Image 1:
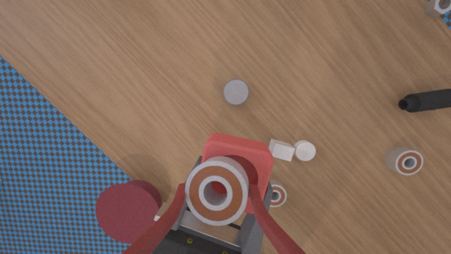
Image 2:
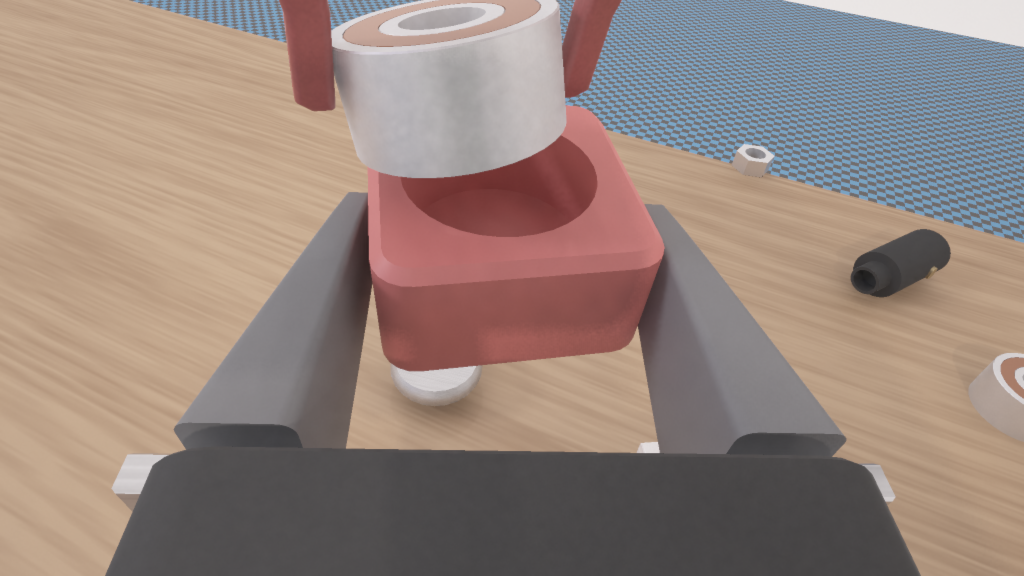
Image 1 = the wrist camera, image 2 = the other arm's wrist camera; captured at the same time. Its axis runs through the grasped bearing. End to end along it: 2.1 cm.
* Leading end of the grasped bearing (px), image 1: (221, 183)
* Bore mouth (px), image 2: (499, 171)
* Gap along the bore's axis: 10.7 mm

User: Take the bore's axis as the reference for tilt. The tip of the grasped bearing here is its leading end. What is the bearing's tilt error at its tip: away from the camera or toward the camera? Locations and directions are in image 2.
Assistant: The tip is off by 11° toward the camera.
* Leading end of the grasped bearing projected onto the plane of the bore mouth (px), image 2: (460, 173)
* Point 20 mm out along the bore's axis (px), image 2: (505, 86)

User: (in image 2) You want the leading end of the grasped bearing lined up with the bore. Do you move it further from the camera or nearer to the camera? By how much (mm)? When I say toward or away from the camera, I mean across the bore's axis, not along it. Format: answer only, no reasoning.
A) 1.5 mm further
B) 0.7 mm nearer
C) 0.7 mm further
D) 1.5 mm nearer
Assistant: A
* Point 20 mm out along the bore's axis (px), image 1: (231, 192)
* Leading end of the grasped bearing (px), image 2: (461, 130)
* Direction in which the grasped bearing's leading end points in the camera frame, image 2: [0.12, 0.80, 0.58]
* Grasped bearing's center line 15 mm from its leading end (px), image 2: (448, 54)
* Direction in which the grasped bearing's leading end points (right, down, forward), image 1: [0.18, 0.03, 0.98]
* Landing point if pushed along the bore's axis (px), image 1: (222, 177)
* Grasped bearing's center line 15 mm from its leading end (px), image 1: (217, 190)

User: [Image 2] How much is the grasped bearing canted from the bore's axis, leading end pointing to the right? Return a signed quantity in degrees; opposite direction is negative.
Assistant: 11

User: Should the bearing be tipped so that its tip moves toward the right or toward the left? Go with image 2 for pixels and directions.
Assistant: Its tip should move toward the left.
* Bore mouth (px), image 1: (232, 179)

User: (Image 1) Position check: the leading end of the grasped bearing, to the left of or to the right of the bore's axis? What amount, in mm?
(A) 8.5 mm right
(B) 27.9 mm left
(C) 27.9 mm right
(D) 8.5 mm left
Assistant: D

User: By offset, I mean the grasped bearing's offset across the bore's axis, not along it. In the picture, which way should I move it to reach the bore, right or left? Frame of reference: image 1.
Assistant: right
